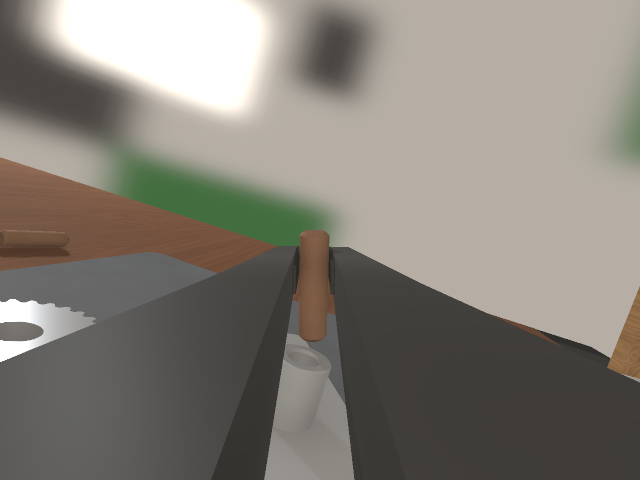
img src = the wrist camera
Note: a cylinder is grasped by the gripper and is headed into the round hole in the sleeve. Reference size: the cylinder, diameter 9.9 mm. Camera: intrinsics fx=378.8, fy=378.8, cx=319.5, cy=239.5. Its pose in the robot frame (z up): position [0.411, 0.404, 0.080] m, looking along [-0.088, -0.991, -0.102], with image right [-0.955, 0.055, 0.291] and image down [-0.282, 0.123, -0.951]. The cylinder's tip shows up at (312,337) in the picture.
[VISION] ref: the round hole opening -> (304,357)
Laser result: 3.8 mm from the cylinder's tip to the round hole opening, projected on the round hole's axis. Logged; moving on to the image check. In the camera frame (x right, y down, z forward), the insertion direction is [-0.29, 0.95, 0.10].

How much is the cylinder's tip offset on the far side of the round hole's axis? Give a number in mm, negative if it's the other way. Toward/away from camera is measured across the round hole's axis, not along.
9.1

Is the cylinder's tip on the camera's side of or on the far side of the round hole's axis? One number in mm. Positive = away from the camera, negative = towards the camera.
9.1

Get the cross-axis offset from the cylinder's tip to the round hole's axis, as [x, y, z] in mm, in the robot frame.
[2.0, 8.9, 0.0]

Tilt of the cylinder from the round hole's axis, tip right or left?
Right

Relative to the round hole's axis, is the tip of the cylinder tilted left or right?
Right

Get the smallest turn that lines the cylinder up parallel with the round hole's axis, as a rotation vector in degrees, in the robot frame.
[3, -16, 0]

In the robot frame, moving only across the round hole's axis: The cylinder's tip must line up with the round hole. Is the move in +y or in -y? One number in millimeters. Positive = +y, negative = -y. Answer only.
8.9

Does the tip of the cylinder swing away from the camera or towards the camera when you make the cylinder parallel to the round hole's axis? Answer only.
Towards

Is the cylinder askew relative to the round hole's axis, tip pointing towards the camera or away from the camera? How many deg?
Away, 5.4 degrees

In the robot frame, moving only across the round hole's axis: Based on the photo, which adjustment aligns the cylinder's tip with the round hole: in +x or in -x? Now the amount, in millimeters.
+x, 2.0 mm
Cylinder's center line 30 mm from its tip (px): (314,252)
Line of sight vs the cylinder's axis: 65.5 degrees
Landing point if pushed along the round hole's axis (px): (309,347)
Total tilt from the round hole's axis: 16.1 degrees
